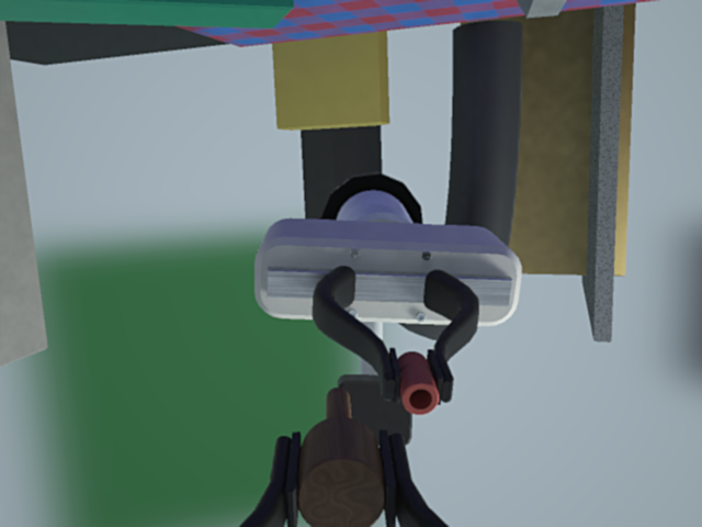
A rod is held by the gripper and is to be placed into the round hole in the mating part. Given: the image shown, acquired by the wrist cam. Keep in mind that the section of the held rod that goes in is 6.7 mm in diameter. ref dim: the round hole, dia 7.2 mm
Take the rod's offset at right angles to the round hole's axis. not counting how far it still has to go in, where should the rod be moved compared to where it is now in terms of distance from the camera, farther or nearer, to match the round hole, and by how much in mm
farther, 11 mm
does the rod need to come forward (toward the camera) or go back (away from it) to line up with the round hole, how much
back, 11 mm
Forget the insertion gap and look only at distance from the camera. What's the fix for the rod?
Move it away from the camera.
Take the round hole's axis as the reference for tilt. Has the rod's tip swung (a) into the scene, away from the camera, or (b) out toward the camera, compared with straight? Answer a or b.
a
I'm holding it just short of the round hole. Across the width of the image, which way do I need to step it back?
To the right.
